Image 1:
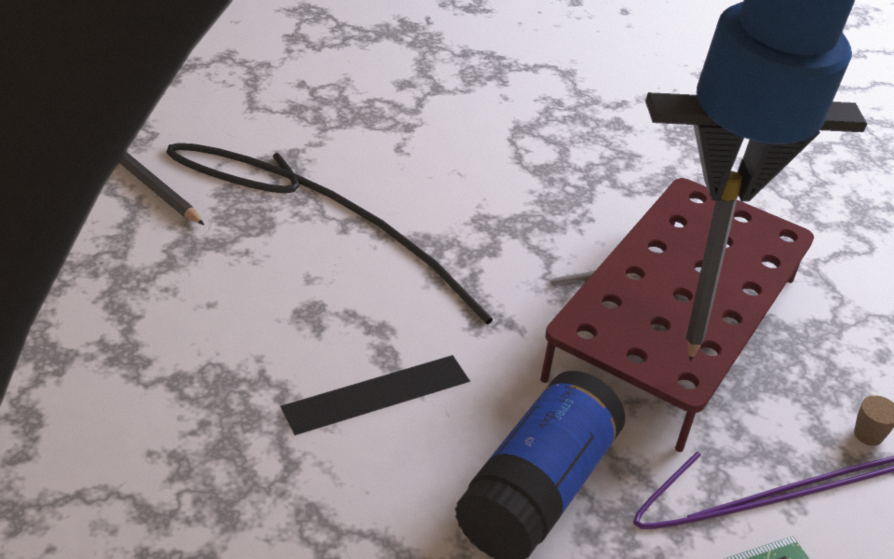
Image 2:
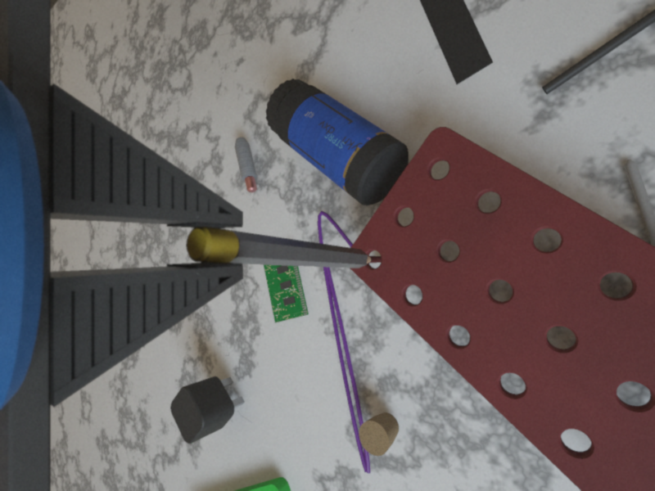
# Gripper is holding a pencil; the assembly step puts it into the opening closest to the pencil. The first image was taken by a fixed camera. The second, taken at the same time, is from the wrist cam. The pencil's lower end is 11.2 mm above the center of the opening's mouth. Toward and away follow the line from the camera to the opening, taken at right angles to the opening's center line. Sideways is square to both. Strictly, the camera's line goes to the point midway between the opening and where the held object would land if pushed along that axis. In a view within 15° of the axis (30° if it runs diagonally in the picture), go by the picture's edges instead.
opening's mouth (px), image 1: (688, 380)

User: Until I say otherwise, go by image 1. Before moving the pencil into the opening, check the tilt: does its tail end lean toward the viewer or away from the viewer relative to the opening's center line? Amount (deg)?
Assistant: away, 2 degrees

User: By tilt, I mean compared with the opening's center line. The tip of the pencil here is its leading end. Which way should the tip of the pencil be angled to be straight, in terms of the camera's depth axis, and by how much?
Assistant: Away from the camera, 2°
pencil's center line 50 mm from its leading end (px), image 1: (706, 290)
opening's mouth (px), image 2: (372, 259)

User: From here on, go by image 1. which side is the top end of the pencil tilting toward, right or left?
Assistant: left
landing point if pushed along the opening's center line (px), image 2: (379, 259)
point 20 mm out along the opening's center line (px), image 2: (356, 259)
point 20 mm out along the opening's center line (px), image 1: (695, 355)
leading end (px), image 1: (690, 360)
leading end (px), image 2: (371, 259)
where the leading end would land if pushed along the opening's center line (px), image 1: (686, 374)
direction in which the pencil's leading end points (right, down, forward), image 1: [-0.03, 0.79, 0.62]

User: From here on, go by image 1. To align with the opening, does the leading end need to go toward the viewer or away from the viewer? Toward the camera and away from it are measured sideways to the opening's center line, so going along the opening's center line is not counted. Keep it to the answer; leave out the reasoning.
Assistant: toward
